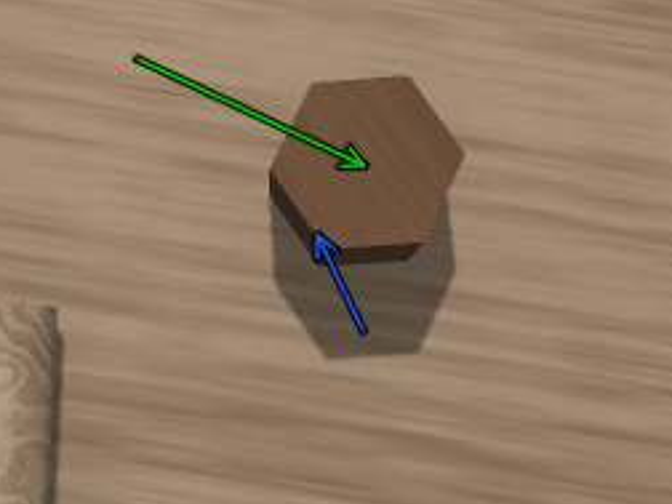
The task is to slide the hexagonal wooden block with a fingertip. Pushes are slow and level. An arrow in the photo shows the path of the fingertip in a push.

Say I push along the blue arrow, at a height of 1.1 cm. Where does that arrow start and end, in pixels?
From (363, 331) to (317, 235)

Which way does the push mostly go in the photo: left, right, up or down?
up

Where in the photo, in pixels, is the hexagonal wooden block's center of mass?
(362, 175)

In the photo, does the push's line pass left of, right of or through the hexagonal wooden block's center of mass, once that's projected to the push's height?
Left of it

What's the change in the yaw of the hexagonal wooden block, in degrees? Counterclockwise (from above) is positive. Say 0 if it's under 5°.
-15
